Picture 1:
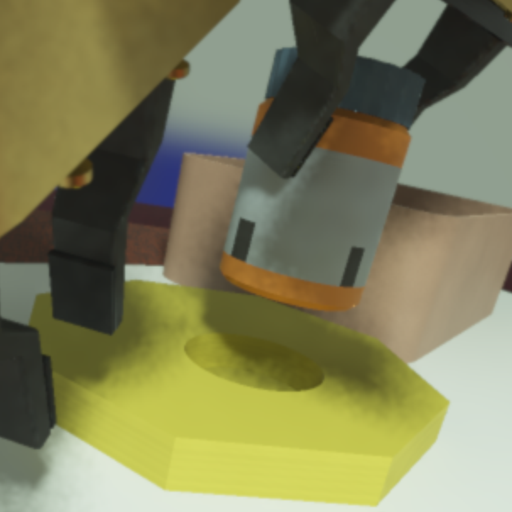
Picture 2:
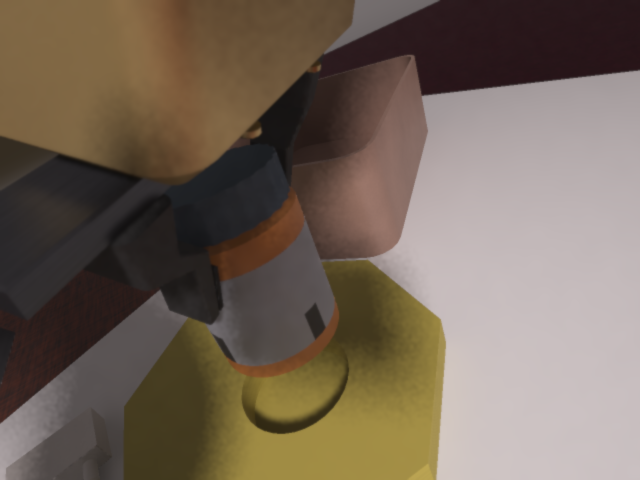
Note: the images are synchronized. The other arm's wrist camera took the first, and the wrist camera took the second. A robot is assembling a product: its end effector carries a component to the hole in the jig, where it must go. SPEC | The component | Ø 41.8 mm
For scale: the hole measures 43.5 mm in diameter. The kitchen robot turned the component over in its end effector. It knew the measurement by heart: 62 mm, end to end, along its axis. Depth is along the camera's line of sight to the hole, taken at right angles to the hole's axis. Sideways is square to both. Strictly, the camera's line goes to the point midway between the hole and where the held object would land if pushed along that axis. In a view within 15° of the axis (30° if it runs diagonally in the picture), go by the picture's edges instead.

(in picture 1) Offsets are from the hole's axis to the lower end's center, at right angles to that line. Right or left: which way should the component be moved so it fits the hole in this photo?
left
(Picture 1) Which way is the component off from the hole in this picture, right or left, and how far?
Right, 4.7 mm
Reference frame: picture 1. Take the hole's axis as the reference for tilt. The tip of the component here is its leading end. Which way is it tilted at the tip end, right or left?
left
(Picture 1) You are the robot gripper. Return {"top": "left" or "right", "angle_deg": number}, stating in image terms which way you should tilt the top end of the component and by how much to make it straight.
{"top": "left", "angle_deg": 2}
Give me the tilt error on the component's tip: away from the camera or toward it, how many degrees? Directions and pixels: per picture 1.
Toward the camera, 3°
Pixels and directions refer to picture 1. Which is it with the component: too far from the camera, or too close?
Too far from the camera, 1.3 mm.
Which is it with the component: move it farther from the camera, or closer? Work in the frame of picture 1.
Move it closer to the camera, 1.3 mm.
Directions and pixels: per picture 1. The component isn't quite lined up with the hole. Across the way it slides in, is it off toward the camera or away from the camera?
away
